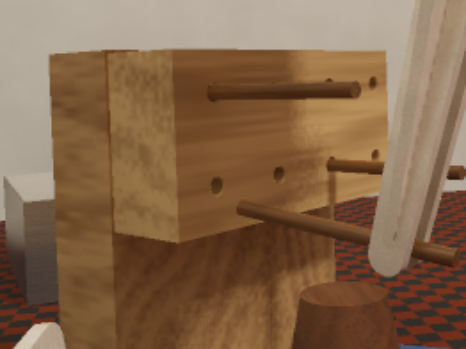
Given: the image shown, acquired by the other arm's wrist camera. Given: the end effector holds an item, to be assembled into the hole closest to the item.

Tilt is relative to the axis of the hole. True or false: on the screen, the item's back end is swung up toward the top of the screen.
False
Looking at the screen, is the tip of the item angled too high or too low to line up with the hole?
Too high
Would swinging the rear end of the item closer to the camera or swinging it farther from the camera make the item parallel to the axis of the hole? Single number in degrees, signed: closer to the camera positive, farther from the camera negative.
7
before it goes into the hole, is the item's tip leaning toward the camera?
yes
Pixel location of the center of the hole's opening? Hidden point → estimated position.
(217, 186)
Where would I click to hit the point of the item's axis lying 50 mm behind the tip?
(408, 247)
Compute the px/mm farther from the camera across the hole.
2.5
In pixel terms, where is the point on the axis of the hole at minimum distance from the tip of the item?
(248, 189)
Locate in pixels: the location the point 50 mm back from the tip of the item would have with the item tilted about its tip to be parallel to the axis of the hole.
(399, 225)
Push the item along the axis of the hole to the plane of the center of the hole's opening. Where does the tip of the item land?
(210, 204)
